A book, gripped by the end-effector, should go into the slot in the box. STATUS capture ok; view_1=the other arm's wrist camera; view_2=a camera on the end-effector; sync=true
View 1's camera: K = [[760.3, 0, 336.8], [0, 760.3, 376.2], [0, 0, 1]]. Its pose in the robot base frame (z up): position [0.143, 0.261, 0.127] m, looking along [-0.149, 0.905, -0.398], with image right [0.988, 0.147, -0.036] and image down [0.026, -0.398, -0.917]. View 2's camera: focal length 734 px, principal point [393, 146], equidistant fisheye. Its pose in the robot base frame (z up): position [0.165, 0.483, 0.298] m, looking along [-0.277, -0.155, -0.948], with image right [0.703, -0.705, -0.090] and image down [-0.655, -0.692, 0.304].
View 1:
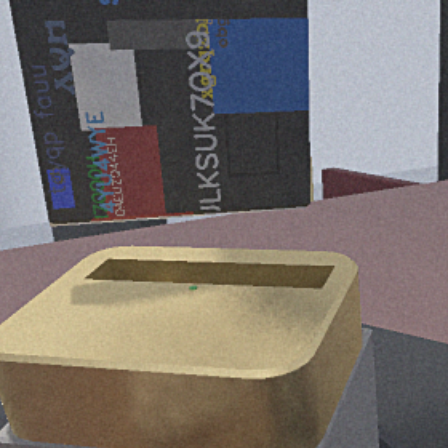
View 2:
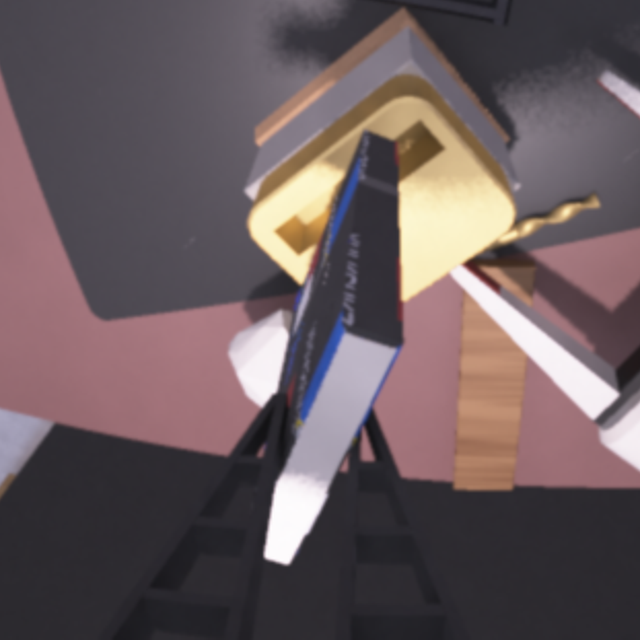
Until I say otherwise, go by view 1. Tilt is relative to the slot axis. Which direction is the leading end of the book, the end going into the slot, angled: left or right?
left

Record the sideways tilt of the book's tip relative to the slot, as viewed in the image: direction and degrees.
Left, 5°

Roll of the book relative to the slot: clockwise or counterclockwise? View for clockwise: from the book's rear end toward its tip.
Counterclockwise

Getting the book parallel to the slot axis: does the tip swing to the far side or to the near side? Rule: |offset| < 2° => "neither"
Far side

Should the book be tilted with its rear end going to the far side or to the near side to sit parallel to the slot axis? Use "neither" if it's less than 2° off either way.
Near side

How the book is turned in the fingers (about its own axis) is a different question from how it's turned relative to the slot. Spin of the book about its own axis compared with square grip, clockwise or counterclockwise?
Clockwise

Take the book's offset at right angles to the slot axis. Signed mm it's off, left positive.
3.3 mm

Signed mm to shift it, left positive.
-3.3 mm

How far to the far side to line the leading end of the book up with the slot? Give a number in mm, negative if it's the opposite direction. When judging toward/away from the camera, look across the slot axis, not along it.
-1.9
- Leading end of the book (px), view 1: [183, 211]
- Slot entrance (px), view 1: [207, 272]
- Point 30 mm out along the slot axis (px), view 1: [187, 156]
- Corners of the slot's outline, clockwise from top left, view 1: [83, 279], [107, 258], [335, 266], [322, 288]
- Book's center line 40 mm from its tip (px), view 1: [166, 35]
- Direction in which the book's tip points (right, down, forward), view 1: [0.00, 0.88, 0.47]
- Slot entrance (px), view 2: [356, 191]
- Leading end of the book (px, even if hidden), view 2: [344, 222]
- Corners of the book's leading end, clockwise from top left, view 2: [366, 130], [394, 140], [326, 304], [300, 295]
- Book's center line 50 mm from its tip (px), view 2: [333, 305]
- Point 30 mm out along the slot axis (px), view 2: [352, 239]
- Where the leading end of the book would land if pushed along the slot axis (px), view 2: [347, 197]
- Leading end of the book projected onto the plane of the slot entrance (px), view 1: [194, 271]

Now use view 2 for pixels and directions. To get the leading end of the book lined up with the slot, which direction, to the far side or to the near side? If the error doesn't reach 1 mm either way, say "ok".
Near side

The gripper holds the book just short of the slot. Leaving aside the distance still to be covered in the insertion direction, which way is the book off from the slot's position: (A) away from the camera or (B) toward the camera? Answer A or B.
A
